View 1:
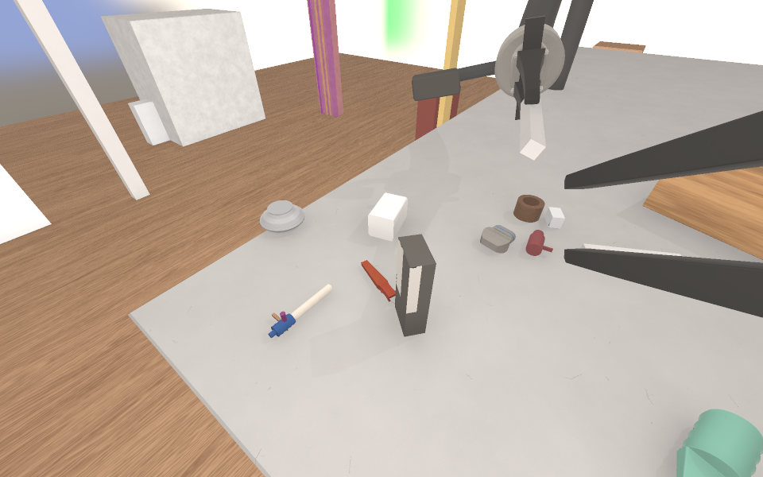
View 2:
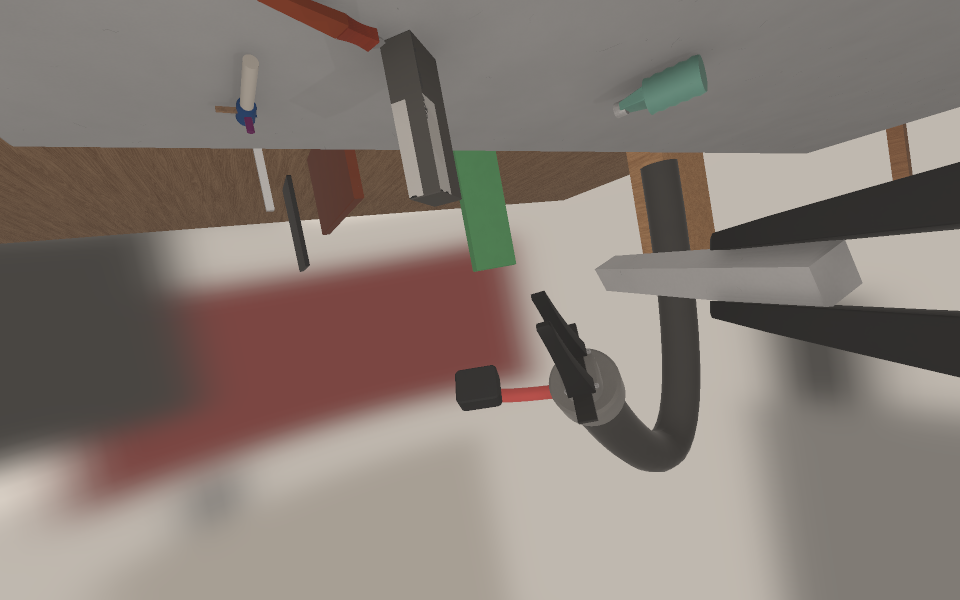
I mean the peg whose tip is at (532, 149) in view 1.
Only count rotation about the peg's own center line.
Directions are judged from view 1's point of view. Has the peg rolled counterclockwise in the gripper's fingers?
No

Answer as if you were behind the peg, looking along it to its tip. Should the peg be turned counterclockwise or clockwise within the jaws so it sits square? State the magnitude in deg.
Clockwise, 31°

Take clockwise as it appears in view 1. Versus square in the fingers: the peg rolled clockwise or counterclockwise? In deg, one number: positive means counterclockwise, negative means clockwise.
-31
